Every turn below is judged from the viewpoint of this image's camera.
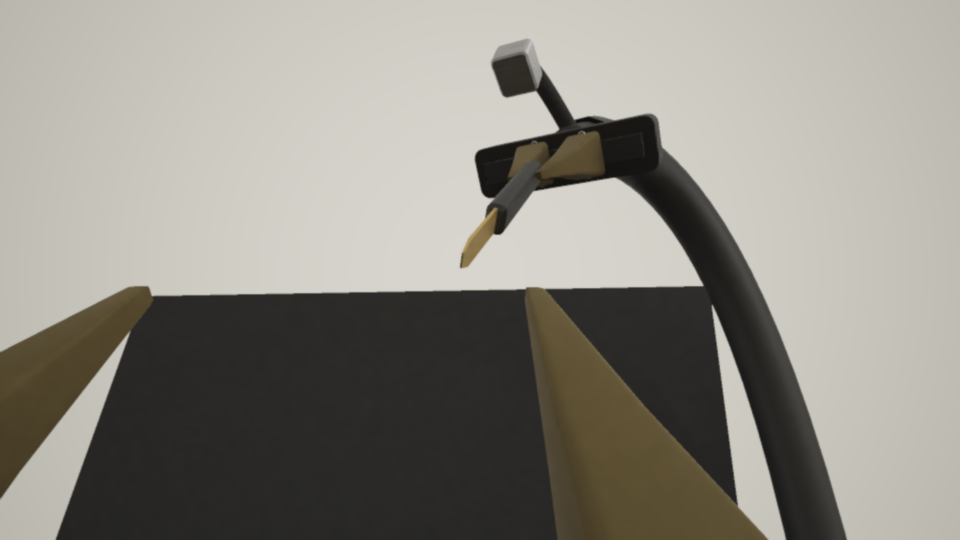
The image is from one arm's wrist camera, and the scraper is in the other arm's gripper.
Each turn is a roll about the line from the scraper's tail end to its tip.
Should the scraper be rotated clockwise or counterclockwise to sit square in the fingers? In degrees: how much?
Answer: 24° counterclockwise
